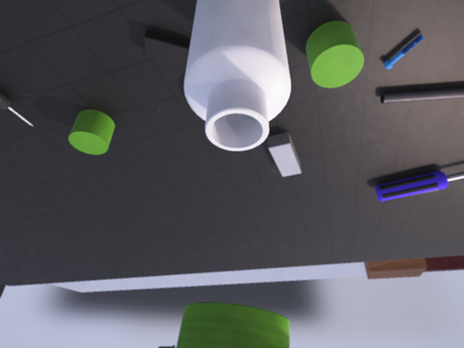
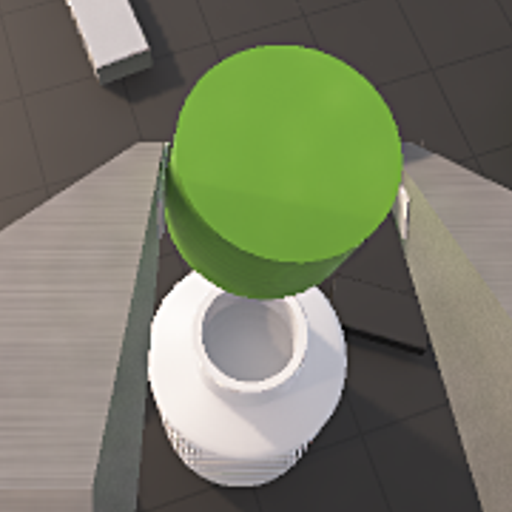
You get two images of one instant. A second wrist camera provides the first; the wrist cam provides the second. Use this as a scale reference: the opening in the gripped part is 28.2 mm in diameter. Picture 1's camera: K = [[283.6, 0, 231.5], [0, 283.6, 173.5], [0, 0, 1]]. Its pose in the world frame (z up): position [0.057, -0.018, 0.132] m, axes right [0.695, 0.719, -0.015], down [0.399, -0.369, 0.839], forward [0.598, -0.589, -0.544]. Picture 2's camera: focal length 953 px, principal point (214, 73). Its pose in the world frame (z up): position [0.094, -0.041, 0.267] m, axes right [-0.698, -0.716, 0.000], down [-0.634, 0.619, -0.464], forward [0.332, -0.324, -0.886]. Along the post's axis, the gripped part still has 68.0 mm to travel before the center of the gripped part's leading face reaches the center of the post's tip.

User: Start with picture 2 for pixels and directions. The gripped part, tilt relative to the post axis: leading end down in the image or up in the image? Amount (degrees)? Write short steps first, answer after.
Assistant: Leading end at (261, 201)
20 mm back along its center line: (282, 161)
If it were straight, that would be at (267, 153)
The difference has a component of 7.5 px down in the image
At about 6.48 px/mm, that's 7.5 / 6.48 = 1.2 mm
Its tail end leans asin(1.2 / 20) = 3° that way, so its leading end points up in the image
So: up, 3°
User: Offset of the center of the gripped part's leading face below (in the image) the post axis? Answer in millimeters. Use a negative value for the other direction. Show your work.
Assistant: Leading end at (261, 201), post at (250, 331)
Gap along the axis ≈ 68.0 mm
Pushed straight on, it lands at (248, 305)
Its miss has a component of 26.2 px up in the image
Scale that way ≈ 4.49 px/mm
Offset = 26.2 / 4.49 = 5.8 mm
So: -5.8
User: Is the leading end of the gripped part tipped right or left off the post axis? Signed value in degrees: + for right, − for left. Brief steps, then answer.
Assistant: Leading end at (261, 201)
20 mm back along its center line: (282, 161)
If it were straight, that would be at (267, 153)
The difference has a component of 15.2 px right
At about 6.98 px/mm, that's 15.2 / 6.98 = 2.2 mm
Its tail end leans asin(2.2 / 20) = 6° that way, so its leading end points left
So: -6
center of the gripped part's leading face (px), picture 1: (236, 315)
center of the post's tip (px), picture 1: (236, 132)
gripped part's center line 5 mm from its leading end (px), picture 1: (234, 334)
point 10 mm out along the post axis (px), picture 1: (236, 151)
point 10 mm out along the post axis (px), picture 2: (251, 321)
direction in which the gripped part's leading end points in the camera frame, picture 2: [-0.11, 0.41, 0.91]
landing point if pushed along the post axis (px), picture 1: (237, 141)
